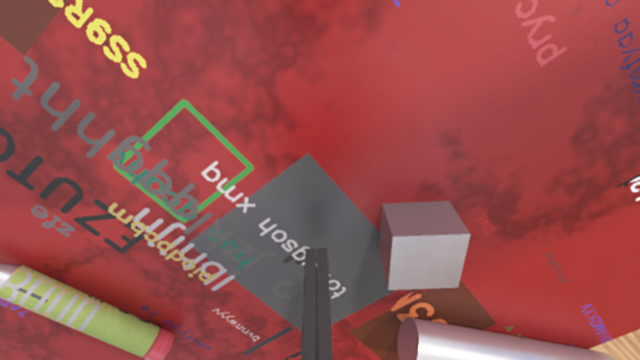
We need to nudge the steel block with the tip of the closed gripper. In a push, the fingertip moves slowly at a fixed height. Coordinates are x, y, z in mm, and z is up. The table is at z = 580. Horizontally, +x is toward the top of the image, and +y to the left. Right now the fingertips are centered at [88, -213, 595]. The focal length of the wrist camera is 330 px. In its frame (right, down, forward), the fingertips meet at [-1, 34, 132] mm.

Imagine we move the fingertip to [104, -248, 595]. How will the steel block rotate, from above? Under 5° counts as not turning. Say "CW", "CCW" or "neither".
CW

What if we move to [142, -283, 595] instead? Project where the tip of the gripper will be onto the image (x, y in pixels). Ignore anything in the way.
[533, 137]

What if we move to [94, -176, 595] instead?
[222, 253]
